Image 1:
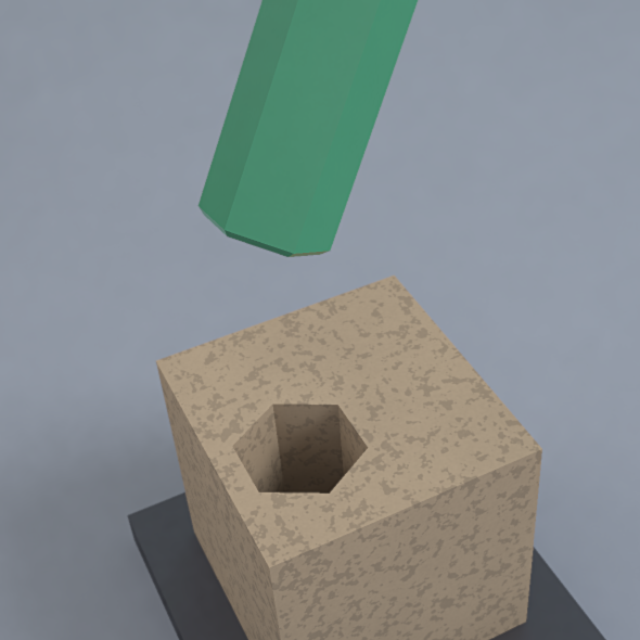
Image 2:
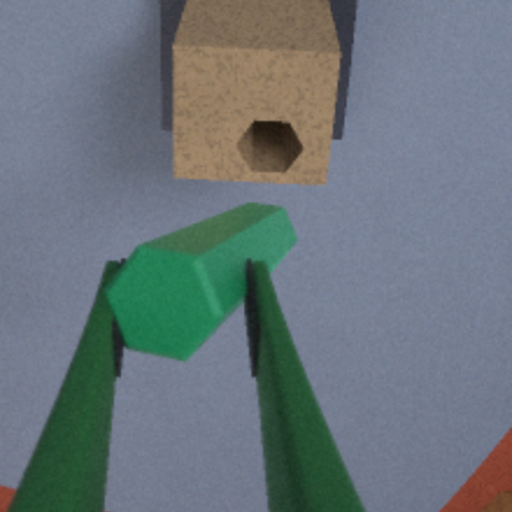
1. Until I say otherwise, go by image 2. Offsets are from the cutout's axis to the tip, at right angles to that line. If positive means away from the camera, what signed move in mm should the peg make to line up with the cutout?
-2 mm
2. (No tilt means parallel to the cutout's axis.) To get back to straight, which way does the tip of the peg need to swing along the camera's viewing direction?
Toward the camera
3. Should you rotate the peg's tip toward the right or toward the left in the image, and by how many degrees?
Toward the left, 9°
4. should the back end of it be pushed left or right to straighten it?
right
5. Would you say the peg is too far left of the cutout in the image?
Yes
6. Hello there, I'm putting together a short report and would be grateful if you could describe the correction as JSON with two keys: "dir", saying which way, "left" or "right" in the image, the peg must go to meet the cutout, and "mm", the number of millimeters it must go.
{"dir": "right", "mm": 2}
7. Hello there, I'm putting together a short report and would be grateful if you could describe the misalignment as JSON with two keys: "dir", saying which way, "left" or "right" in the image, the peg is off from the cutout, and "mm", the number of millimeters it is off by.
{"dir": "left", "mm": 2}
